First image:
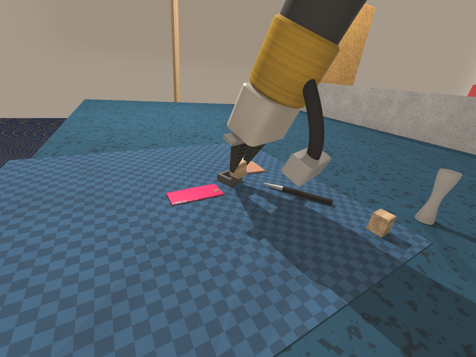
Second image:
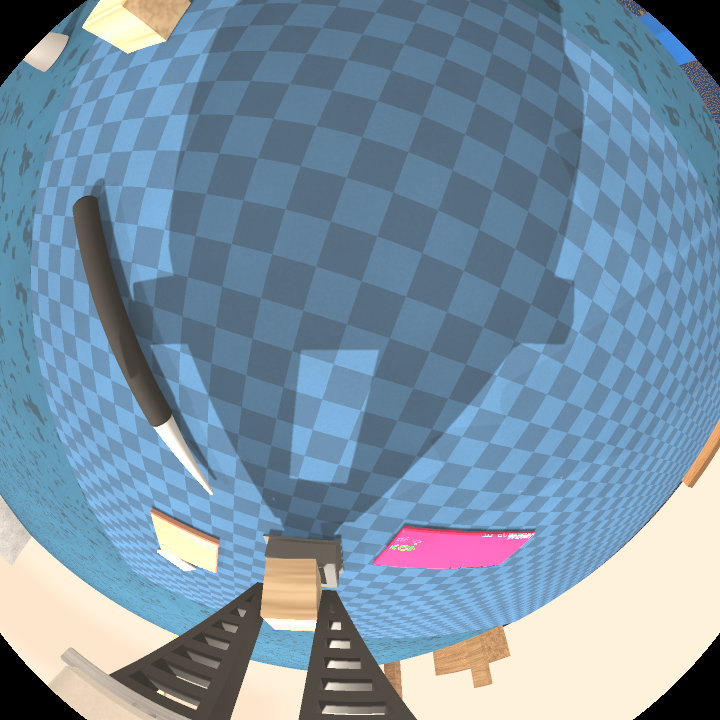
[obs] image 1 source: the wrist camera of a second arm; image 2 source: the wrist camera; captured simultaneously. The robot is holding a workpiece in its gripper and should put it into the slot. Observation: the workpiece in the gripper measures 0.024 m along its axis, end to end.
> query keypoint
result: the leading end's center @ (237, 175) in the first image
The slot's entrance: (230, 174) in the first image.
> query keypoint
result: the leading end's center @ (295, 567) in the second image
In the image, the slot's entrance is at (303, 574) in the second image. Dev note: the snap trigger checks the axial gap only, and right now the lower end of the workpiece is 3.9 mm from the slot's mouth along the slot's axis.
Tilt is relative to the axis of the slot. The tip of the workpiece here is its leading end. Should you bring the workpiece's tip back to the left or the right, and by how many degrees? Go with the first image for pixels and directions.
The left, 3°
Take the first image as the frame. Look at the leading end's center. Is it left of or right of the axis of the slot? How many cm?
Right, 1.2 cm
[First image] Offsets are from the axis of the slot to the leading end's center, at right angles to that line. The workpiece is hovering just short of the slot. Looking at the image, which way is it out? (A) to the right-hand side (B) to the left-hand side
A
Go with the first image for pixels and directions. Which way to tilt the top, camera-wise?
Away from the camera.
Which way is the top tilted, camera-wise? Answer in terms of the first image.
Toward the camera.
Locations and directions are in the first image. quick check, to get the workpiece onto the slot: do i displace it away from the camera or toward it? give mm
away from the camera, 10 mm
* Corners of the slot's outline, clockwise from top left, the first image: (221, 173), (229, 171), (238, 174), (230, 178)
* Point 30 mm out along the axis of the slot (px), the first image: (231, 156)
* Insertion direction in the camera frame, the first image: [-0.09, 0.90, 0.43]
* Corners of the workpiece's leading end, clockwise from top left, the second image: (268, 557), (314, 558), (319, 576), (278, 575)
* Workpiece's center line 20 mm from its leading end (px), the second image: (293, 615)
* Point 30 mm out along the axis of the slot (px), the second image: (295, 639)
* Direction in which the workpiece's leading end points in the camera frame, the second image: [-0.10, -0.38, 0.92]
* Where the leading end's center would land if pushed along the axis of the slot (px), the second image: (296, 559)
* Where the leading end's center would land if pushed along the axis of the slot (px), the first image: (237, 177)
